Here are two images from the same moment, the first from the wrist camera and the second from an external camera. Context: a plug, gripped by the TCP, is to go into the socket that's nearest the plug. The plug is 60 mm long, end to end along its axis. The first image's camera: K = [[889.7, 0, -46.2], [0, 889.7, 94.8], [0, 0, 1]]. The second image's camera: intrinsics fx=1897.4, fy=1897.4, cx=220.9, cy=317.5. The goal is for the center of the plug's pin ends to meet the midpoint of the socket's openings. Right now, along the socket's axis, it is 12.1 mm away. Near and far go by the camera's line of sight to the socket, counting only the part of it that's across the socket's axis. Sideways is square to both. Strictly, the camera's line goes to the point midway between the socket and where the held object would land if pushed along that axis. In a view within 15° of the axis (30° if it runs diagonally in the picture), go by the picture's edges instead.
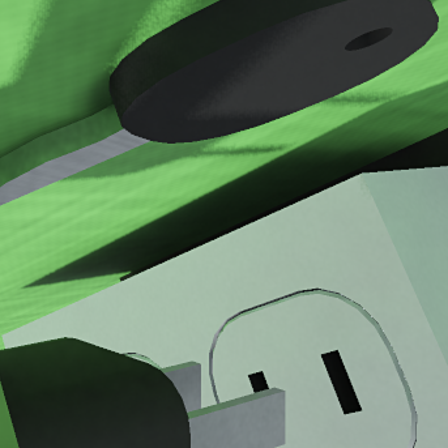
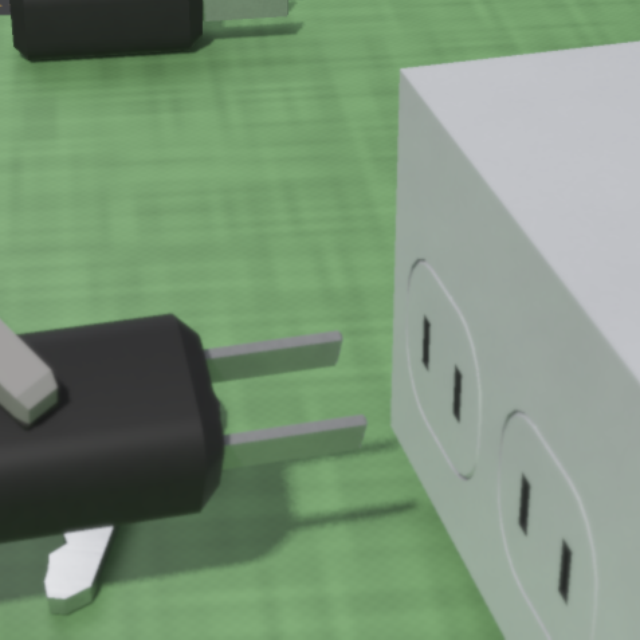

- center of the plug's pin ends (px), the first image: (238, 399)
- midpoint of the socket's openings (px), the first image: (301, 391)
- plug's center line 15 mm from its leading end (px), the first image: (153, 424)
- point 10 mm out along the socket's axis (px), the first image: (252, 406)
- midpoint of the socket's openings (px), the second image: (441, 368)
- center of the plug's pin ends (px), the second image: (351, 389)
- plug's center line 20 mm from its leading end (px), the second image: (199, 411)
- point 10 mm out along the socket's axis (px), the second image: (367, 378)
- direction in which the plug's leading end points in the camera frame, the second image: [0.98, -0.13, 0.17]
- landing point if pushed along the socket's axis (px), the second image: (441, 376)
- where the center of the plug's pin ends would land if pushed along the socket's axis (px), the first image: (297, 382)
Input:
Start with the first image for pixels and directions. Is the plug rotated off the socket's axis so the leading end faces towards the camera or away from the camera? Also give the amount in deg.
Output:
0.0°
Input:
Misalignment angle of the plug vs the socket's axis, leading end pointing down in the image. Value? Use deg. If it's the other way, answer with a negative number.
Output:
0.0
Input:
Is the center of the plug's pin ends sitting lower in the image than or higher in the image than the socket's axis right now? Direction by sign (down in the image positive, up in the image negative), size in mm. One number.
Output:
-1
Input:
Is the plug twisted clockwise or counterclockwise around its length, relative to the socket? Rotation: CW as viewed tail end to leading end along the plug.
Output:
clockwise
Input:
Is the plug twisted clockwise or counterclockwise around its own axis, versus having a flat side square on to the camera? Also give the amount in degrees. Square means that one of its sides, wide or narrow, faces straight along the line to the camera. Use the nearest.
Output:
27.5° clockwise
